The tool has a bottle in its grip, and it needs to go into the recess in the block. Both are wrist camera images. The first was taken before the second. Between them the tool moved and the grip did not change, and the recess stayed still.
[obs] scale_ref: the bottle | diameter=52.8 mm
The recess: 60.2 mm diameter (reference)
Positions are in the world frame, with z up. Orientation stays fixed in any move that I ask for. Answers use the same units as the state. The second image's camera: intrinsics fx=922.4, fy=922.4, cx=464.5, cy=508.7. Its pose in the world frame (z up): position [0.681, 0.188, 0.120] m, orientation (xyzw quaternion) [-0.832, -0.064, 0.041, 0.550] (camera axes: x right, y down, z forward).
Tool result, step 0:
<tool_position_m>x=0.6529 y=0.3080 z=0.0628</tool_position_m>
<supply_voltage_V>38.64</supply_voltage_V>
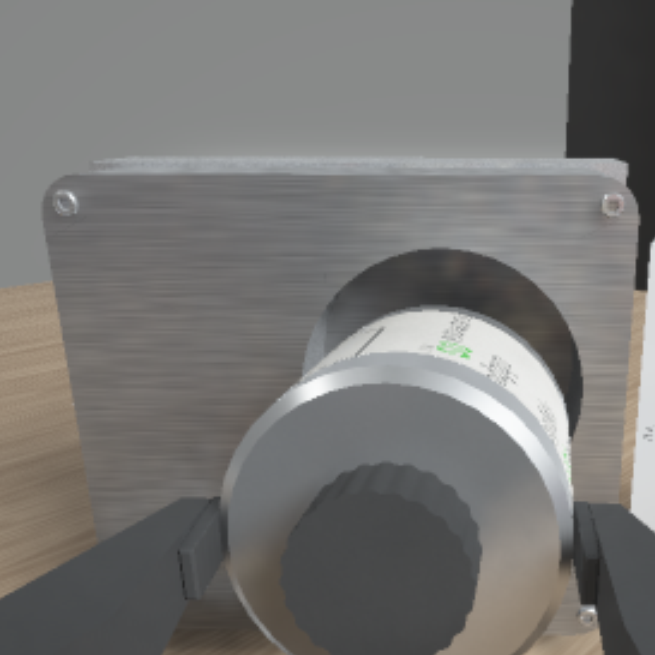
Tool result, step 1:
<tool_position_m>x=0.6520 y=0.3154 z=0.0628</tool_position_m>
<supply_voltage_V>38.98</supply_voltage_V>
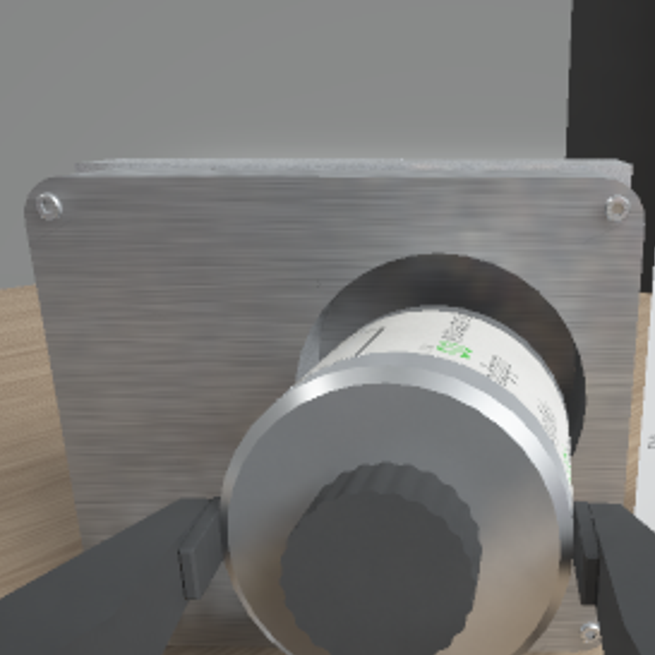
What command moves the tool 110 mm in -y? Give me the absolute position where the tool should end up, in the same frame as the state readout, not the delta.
x=0.6520 y=0.2054 z=0.0628
